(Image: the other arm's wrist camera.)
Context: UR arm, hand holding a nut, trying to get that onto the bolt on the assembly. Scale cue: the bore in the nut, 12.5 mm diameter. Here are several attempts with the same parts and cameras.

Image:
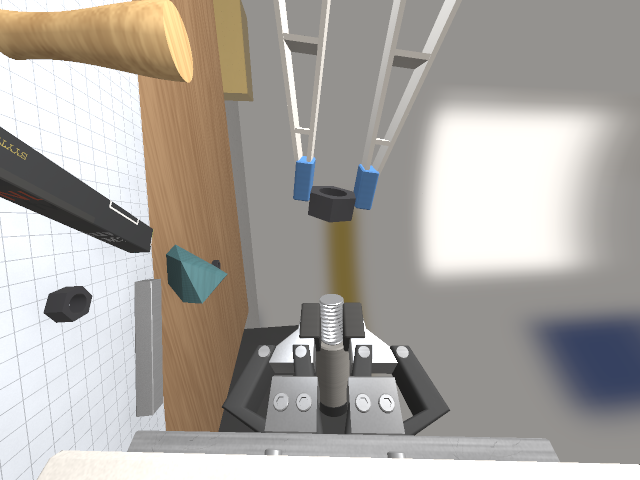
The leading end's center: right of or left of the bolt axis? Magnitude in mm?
0.0 mm
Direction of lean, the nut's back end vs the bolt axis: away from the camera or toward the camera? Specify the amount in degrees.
toward, 14°
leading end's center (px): (329, 213)

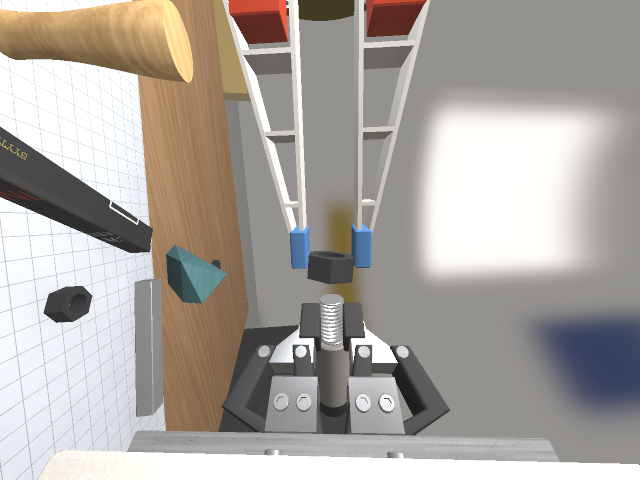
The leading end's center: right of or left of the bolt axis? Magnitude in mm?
left, 0.7 mm
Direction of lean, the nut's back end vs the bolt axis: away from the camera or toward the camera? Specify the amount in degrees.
away, 6°
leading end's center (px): (329, 277)

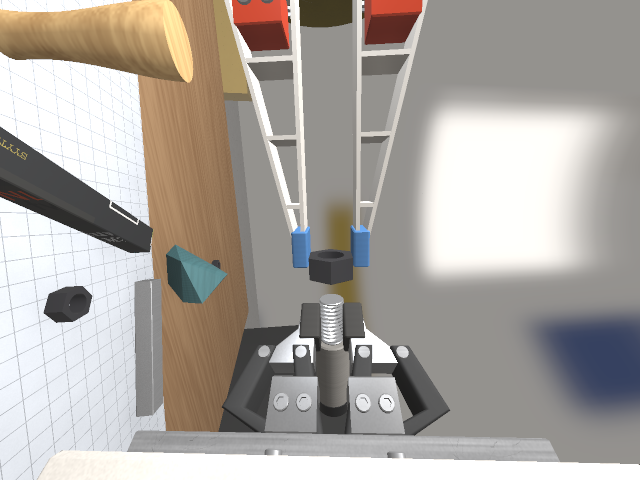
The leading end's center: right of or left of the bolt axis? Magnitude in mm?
0.0 mm
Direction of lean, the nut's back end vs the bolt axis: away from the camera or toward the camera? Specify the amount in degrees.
0°
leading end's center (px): (330, 275)

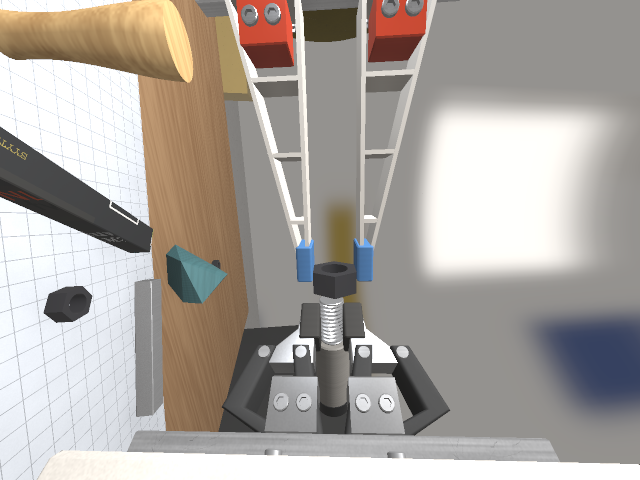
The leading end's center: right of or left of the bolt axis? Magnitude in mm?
right, 1.6 mm
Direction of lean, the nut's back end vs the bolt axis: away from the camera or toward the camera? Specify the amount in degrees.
0°
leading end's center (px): (334, 288)

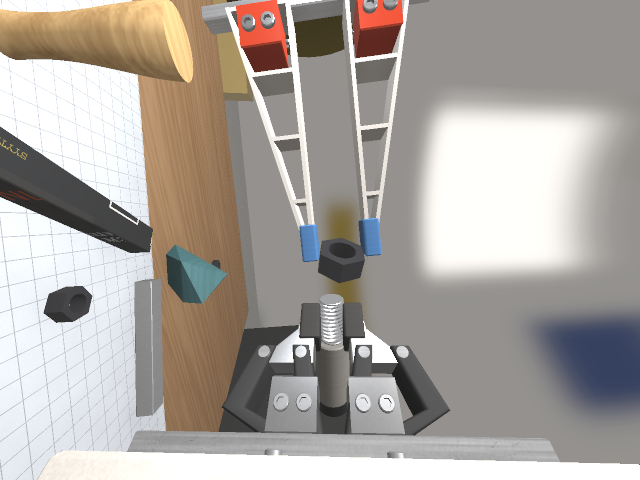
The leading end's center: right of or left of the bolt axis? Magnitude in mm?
right, 3.7 mm
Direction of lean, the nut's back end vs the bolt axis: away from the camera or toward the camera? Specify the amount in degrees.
toward, 19°
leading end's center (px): (338, 268)

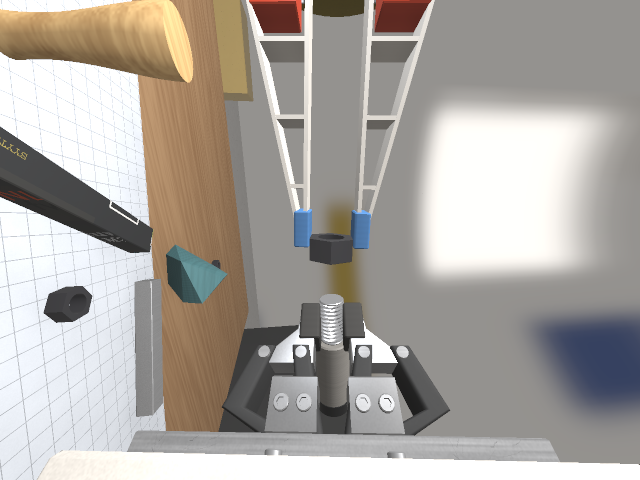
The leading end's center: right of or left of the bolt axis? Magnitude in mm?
left, 0.1 mm
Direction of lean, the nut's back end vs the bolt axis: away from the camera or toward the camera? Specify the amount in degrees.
away, 1°
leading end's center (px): (330, 258)
